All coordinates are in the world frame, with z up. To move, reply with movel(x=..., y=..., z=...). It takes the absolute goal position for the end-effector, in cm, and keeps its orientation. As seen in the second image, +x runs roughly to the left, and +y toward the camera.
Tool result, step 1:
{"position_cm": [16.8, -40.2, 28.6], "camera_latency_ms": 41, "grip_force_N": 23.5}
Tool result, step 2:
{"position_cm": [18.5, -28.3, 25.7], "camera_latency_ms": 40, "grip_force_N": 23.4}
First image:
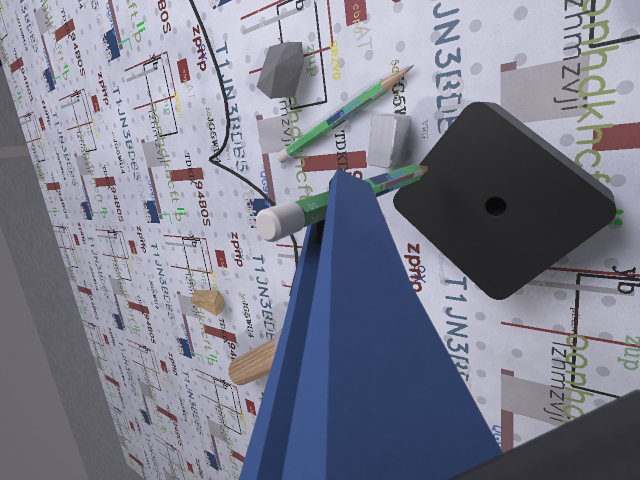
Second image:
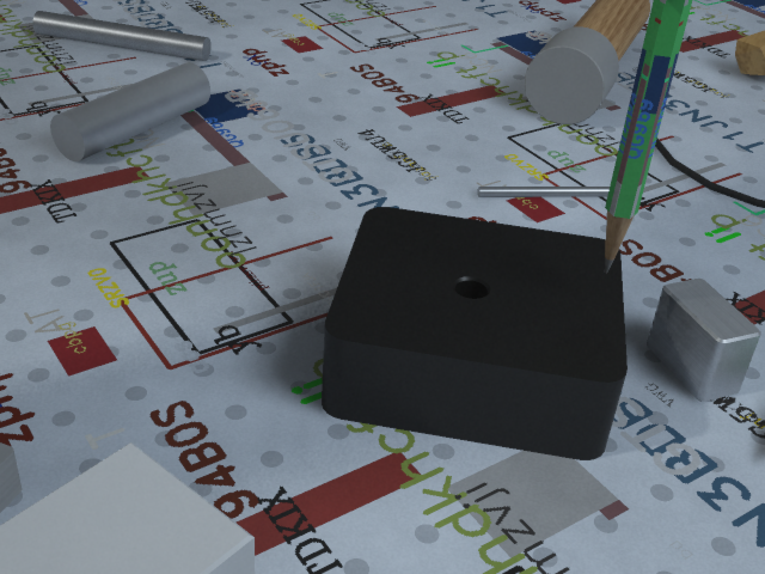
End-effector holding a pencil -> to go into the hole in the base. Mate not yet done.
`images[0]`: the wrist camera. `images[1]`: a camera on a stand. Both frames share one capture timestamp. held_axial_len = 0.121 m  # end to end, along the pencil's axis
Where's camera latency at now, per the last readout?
40 ms
